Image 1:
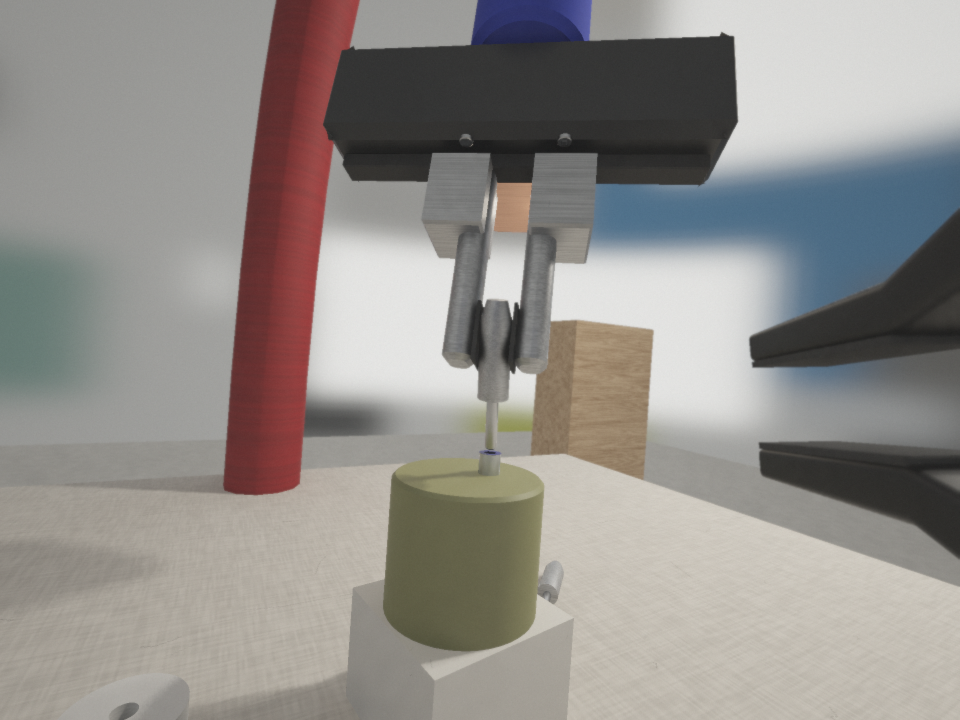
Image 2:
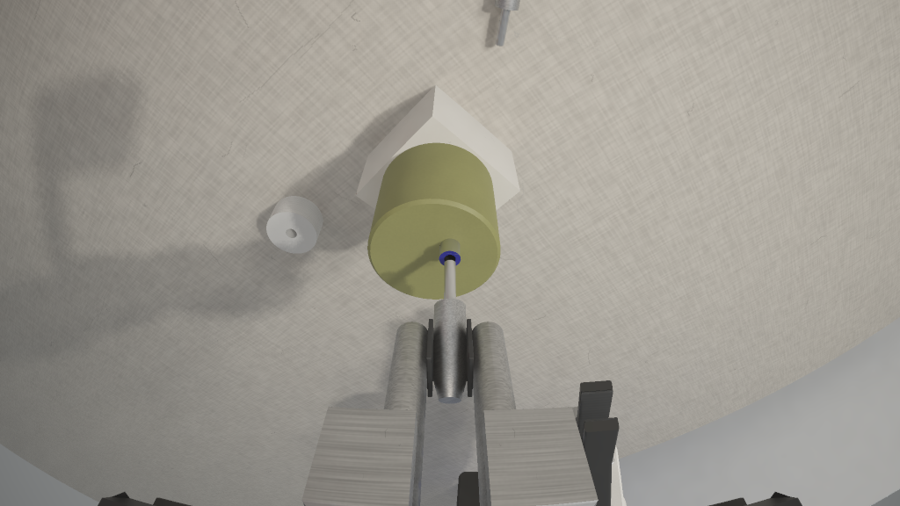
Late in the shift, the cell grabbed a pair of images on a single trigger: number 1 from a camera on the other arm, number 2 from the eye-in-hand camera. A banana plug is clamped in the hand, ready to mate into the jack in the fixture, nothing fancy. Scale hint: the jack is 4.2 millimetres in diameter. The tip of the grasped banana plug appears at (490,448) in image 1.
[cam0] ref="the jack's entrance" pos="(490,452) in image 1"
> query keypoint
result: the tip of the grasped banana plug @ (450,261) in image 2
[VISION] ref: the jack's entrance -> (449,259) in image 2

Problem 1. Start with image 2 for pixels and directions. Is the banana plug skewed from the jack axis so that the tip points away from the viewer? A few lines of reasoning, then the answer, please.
If it were straight, the banana plug would be seen about 43° from end-on
It's seen about 55° from end-on
Its back end leans 55 - 43 = 12° away from the viewer, so its tip points toward the viewer
So: No
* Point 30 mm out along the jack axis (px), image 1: (496,364)
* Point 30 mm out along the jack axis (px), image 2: (449,324)
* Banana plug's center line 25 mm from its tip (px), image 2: (450,325)
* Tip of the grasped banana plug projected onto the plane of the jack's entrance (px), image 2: (450,258)
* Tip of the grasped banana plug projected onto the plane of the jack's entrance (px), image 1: (490,452)
